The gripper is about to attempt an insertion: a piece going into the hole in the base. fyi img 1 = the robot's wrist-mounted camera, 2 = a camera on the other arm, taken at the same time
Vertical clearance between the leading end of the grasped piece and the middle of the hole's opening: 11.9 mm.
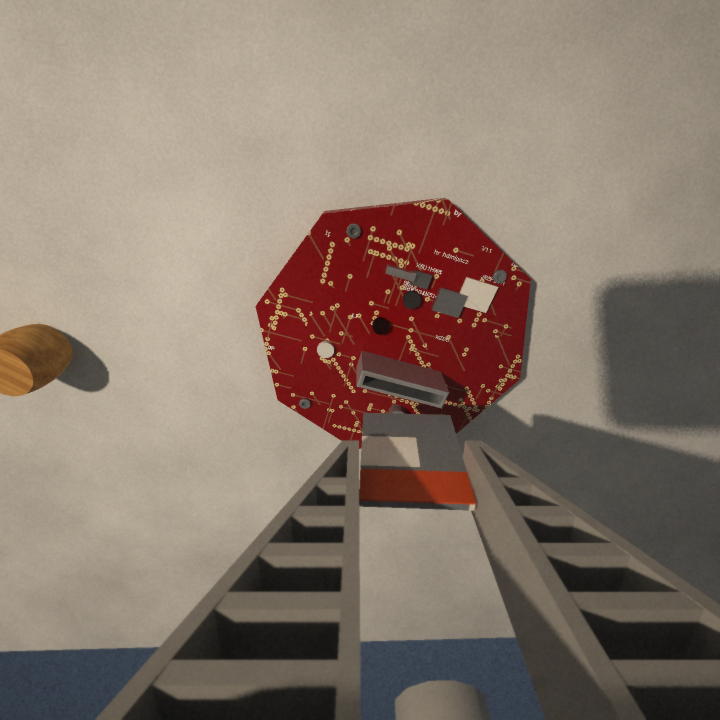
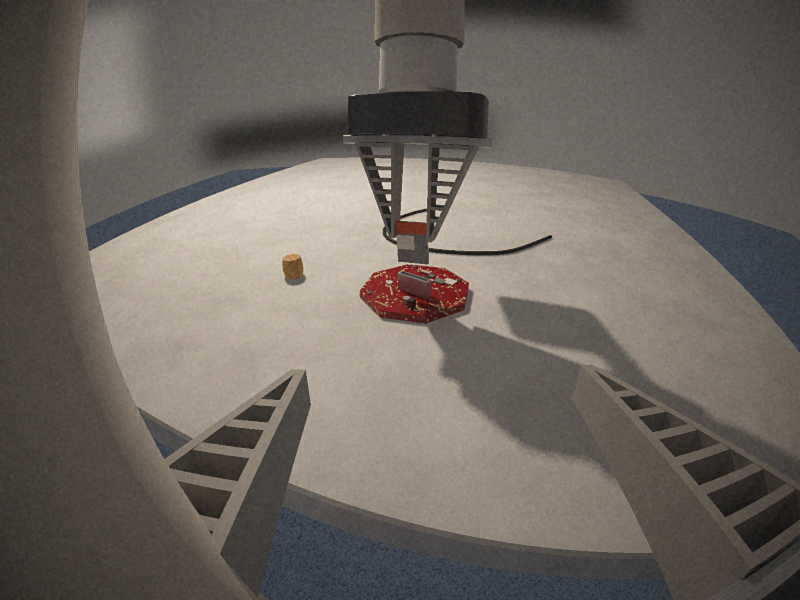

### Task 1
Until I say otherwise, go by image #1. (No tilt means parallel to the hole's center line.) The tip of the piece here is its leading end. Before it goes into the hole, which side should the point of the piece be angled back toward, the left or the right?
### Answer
It should be angled back toward the left.
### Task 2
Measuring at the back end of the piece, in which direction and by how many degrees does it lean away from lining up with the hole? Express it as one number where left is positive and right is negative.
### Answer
+2°
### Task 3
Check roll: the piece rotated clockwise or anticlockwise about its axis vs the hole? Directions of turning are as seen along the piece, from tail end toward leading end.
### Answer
anticlockwise
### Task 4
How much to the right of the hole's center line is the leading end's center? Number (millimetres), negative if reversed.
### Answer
-0.6
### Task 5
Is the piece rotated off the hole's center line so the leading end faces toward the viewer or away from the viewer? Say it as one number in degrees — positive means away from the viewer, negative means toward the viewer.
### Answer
1
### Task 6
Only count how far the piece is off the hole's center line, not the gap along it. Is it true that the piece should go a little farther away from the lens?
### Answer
No
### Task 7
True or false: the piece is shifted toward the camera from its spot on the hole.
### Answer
False
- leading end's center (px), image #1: (406, 416)
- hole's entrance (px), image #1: (403, 390)
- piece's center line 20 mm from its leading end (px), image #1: (412, 465)
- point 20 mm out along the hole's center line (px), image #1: (411, 431)
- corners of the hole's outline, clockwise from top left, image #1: (365, 375), (443, 396), (439, 404), (362, 384)
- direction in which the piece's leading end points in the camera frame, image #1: [0.04, -0.45, 0.89]
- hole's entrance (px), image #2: (414, 276)
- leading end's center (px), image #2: (413, 262)
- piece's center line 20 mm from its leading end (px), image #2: (412, 237)
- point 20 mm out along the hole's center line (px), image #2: (414, 252)
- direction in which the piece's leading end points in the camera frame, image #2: [0.05, 0.88, 0.47]
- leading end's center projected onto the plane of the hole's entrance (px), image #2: (413, 276)
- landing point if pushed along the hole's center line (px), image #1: (402, 393)
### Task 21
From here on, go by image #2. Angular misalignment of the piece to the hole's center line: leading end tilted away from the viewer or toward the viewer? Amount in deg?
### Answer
2° toward
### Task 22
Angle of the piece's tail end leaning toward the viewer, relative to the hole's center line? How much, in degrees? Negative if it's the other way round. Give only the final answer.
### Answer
-2
